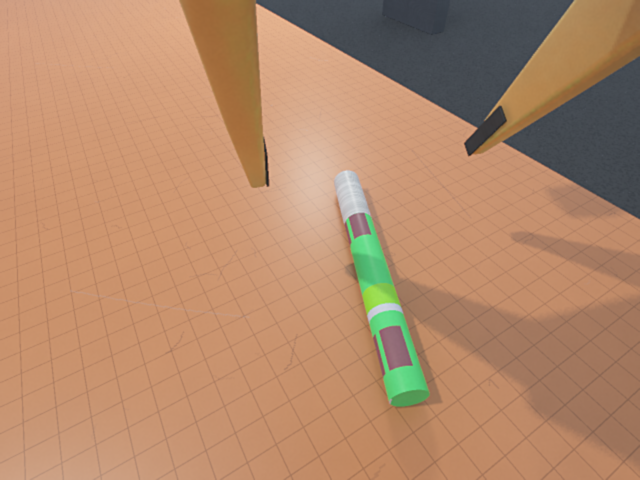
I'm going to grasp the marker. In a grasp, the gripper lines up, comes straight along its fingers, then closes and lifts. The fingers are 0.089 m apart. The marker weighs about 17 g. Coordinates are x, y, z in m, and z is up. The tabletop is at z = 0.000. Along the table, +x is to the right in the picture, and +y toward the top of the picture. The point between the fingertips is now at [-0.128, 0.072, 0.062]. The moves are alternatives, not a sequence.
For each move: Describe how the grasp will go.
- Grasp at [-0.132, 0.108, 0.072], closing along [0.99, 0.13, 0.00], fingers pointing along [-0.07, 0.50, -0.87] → The fingers miss it, and close on air.
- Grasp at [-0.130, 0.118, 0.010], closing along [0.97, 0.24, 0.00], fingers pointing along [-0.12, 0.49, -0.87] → It's held firmly, and lifts cleanly.
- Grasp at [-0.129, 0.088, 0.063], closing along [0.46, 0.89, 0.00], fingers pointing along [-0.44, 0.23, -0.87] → The fingers miss it, and close on air.
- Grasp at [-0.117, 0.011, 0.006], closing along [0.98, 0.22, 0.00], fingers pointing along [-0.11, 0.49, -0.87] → It's held firmly, and lifts cleanly.
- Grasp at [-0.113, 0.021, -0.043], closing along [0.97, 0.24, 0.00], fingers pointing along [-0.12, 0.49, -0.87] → A finger hits the table on the way in.
